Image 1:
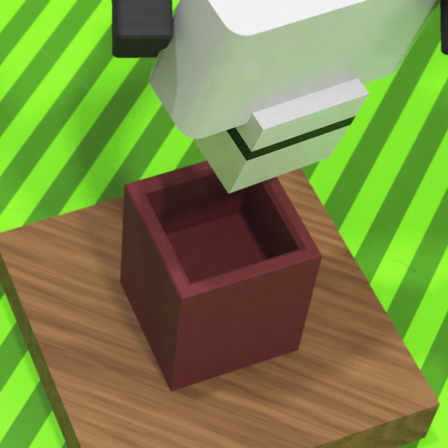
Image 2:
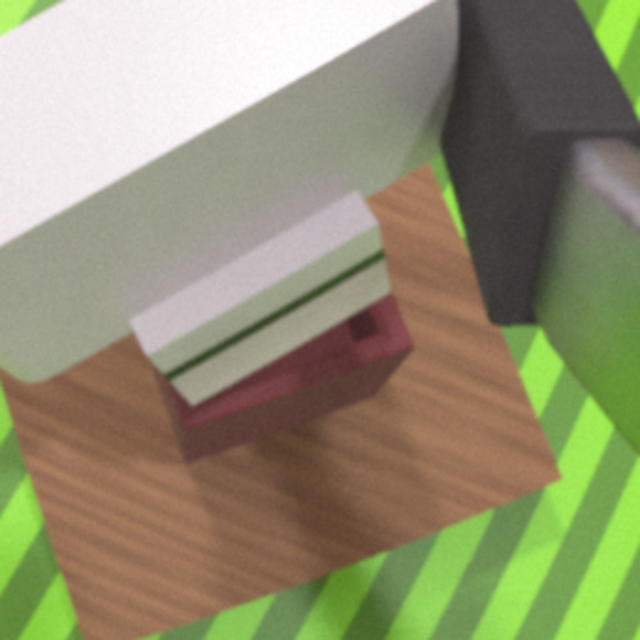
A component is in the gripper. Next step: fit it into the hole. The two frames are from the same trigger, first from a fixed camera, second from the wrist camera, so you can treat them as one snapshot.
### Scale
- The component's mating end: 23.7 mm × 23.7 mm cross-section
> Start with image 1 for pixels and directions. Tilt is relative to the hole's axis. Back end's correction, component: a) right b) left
b
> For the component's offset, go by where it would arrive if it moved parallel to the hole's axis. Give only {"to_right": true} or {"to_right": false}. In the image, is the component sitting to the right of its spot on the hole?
{"to_right": true}
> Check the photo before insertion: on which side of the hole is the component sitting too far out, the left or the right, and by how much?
The right, 2.3 mm
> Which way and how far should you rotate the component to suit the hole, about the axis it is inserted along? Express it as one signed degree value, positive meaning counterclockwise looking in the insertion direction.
-9°
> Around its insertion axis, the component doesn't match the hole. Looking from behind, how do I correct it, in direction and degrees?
Clockwise by 9°
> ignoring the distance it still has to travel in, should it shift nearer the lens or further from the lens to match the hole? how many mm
nearer the lens, 4.9 mm
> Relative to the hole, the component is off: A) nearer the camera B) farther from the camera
B
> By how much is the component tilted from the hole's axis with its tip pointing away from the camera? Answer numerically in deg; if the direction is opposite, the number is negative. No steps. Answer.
+1
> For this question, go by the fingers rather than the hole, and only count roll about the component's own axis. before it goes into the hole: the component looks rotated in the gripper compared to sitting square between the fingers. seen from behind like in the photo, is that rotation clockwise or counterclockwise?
counterclockwise
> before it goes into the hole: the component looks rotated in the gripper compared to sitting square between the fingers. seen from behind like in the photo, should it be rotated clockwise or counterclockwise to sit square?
clockwise
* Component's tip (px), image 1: [246, 130]
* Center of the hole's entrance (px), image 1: [221, 218]
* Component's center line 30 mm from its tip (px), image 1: [299, 29]
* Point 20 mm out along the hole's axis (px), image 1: [230, 155]
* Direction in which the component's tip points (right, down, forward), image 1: [-0.21, 0.50, 0.84]
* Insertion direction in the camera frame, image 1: [-0.01, 0.57, 0.82]
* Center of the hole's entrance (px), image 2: [259, 276]
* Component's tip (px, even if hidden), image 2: [240, 261]
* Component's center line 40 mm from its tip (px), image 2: [155, 92]
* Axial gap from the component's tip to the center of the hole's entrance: 22.2 mm
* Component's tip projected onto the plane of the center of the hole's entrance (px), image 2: [234, 310]
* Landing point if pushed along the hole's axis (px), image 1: [235, 201]
